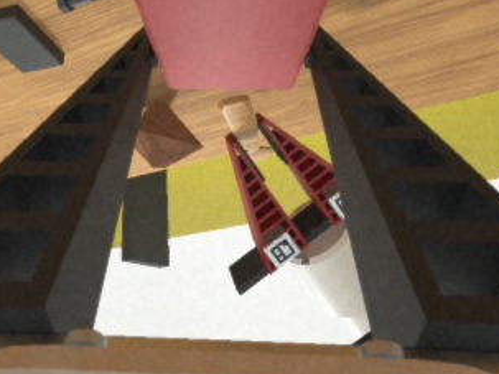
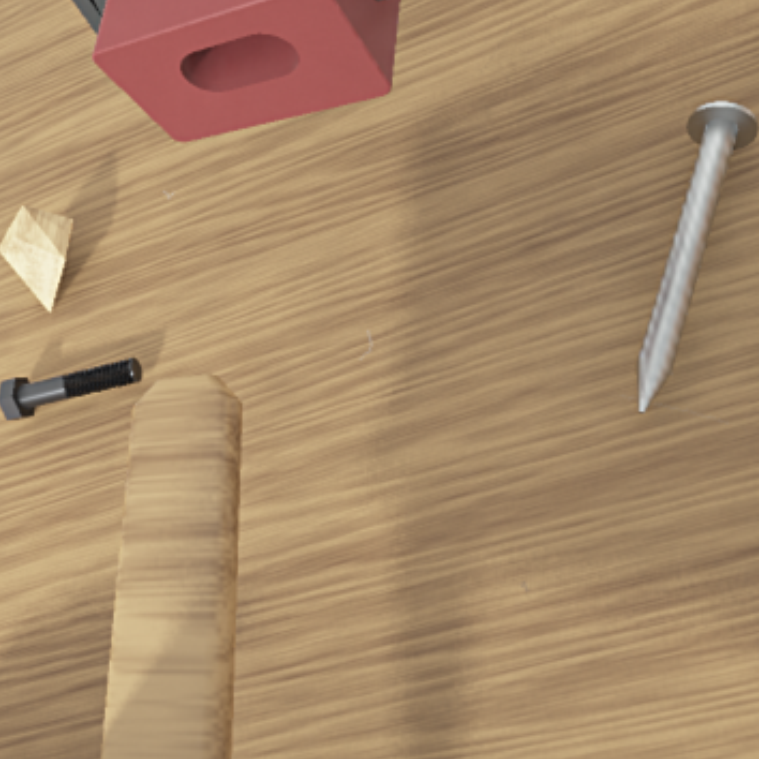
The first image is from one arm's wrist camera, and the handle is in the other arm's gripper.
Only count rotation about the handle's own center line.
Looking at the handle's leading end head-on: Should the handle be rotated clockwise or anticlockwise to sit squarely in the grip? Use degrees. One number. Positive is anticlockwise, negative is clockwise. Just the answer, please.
23
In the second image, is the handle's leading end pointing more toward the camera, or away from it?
away
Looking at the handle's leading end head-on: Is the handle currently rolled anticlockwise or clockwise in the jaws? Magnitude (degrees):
clockwise, 23°
